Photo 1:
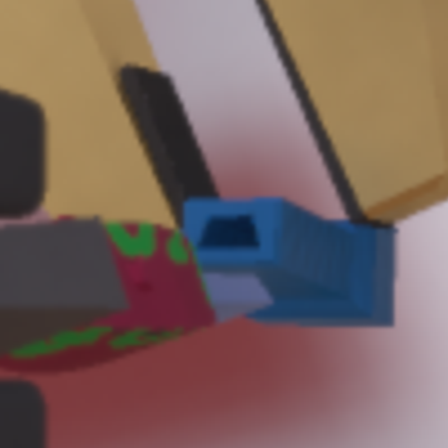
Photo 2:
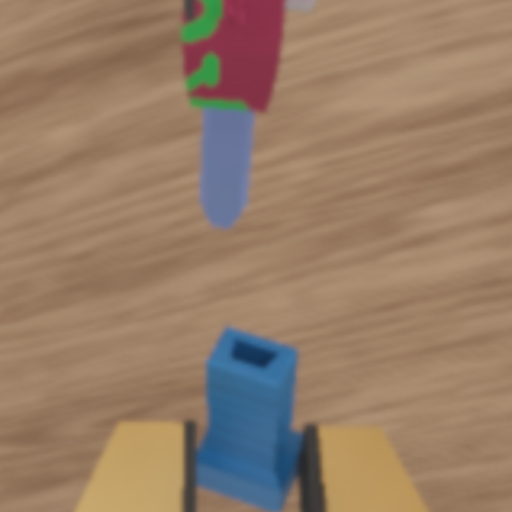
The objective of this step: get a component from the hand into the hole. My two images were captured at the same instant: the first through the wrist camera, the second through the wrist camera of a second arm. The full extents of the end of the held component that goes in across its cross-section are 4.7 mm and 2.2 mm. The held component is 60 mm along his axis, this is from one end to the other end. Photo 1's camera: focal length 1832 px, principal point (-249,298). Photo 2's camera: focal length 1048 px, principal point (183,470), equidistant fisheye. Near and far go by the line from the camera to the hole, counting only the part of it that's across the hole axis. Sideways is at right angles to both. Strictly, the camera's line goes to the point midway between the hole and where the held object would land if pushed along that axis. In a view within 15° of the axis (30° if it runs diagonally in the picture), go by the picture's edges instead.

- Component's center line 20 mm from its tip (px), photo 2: (232,42)
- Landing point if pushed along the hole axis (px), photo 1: (300,318)
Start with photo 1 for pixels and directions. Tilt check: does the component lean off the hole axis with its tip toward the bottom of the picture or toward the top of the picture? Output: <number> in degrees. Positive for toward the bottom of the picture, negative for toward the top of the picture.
-7.9
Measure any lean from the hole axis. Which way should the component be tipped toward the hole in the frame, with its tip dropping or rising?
dropping
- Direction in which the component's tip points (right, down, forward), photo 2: [-0.03, 0.63, 0.77]
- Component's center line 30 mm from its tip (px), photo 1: (42,298)
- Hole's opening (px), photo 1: (228,232)
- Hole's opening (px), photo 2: (252,353)
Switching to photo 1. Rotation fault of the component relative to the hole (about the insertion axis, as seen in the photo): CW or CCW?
CCW
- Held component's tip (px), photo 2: (221,224)
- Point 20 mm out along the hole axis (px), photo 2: (255,209)
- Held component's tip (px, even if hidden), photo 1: (249,298)
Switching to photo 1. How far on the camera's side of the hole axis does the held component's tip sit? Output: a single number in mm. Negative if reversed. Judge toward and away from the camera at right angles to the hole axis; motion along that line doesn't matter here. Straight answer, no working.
8.0
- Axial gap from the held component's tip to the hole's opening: 9.9 mm
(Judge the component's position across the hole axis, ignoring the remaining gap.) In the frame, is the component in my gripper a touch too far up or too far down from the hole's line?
down
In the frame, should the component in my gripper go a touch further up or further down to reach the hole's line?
up
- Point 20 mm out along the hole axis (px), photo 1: (113,179)
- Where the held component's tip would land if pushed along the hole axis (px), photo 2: (222,290)
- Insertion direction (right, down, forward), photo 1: [0.60, 0.15, 0.79]
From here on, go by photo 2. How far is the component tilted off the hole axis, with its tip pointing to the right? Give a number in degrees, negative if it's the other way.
-3.4
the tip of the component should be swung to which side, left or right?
right
